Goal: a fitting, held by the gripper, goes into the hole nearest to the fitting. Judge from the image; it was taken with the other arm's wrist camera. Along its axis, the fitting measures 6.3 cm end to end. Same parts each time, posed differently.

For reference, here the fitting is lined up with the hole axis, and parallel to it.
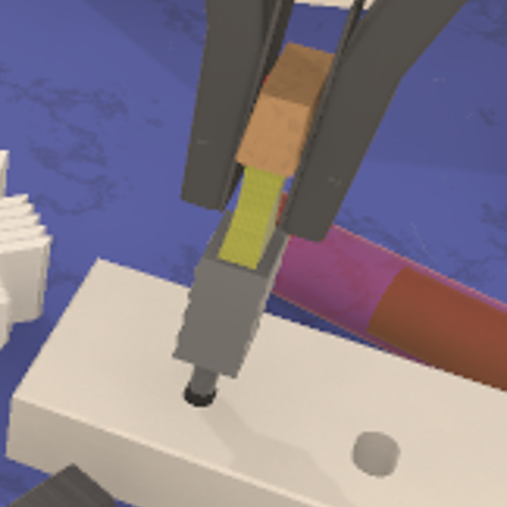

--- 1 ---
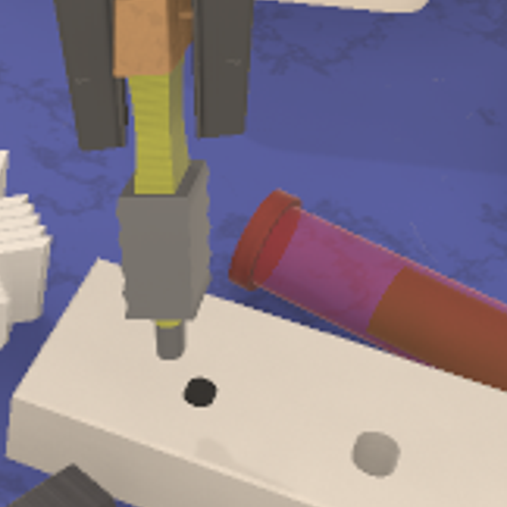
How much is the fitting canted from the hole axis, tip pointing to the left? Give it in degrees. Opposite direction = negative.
-16

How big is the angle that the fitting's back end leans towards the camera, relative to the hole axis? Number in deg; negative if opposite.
-9

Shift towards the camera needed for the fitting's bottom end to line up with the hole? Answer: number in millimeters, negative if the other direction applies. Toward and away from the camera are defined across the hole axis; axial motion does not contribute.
-2.9

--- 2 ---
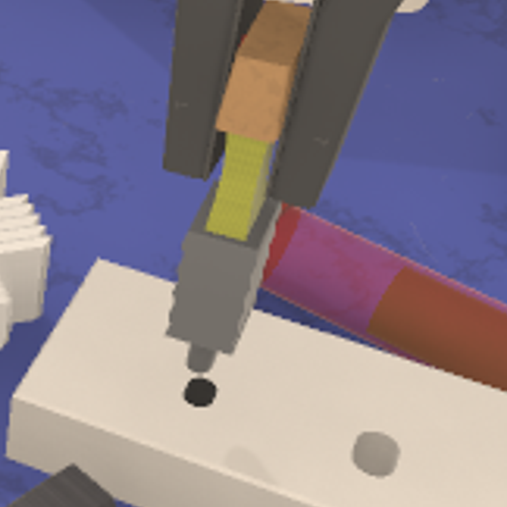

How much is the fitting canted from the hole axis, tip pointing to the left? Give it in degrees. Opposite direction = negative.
-2

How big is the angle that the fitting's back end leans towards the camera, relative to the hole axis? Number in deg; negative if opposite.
2

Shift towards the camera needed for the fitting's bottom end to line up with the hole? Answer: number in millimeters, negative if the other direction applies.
-2.8

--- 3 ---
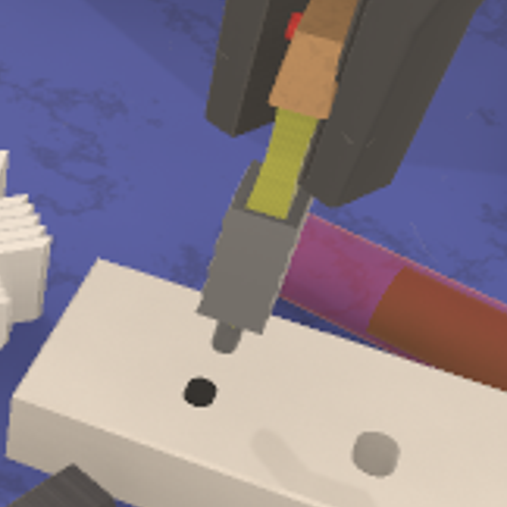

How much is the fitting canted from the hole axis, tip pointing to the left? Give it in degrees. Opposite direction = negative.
0

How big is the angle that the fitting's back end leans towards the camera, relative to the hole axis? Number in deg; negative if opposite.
1

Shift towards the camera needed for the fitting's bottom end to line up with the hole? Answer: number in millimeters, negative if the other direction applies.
3.7

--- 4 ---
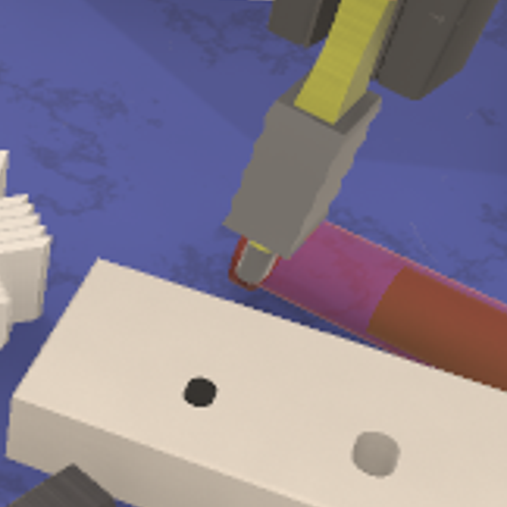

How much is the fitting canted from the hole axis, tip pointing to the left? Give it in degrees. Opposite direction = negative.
5

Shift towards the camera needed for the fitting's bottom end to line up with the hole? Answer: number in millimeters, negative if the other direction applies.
1.6
